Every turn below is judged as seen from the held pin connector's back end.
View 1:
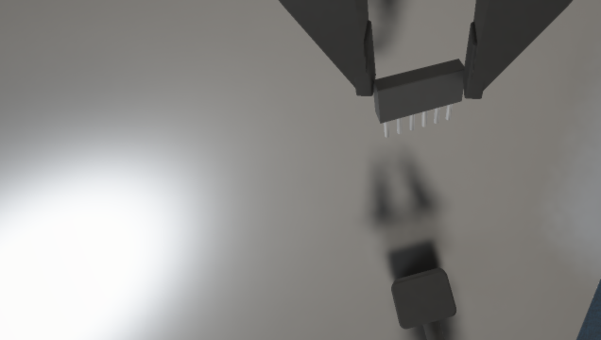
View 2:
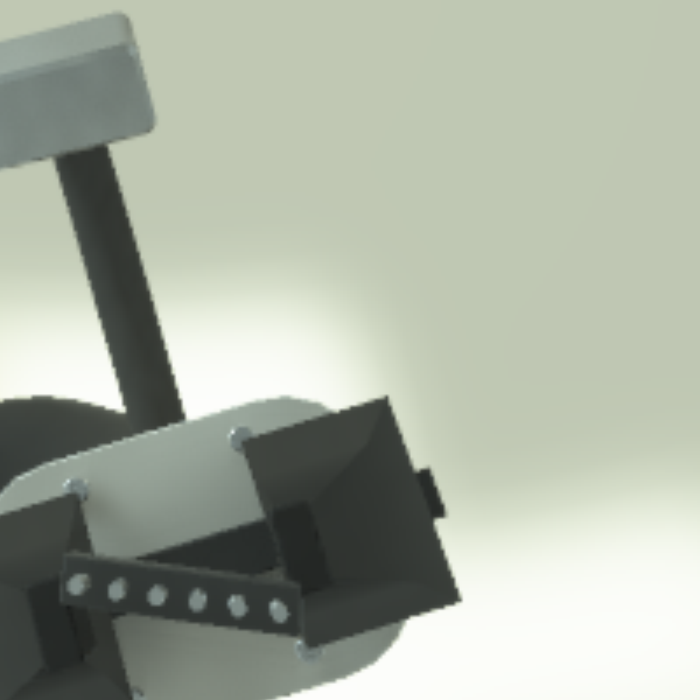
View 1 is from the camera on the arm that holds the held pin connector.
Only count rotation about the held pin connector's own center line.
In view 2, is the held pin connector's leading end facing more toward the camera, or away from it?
toward
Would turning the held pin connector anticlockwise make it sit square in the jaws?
no
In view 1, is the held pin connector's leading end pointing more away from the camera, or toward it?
away
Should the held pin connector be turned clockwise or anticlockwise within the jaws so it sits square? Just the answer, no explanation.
clockwise
